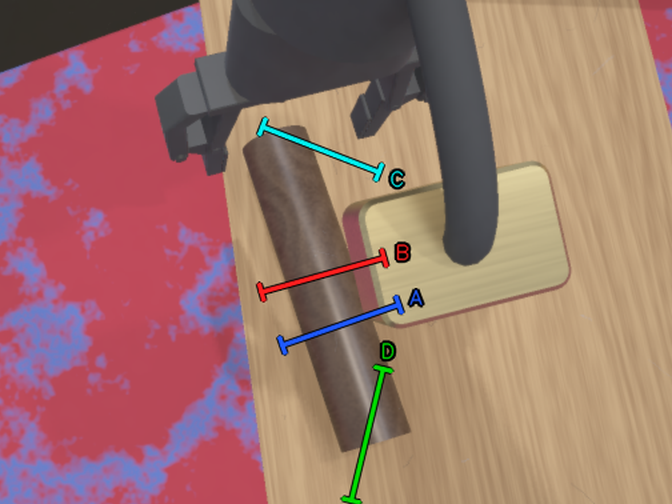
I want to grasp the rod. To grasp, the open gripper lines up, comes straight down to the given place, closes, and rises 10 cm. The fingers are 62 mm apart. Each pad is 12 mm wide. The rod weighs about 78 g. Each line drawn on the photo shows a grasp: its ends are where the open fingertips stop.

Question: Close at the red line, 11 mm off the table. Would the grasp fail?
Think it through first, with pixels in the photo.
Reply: Open fingertips: (261, 292) and (384, 257)
Way in: clear.
The fingers overlap it by 22 mm from their tips.
Width at the pads: 32 mm
Once gripped, the pads press on it head-on.
Weight: about 78 g
Center of mass: (323, 285), 6 mm horizontally from the middle of where it's gripped
The pads can hold that.
Answer: No
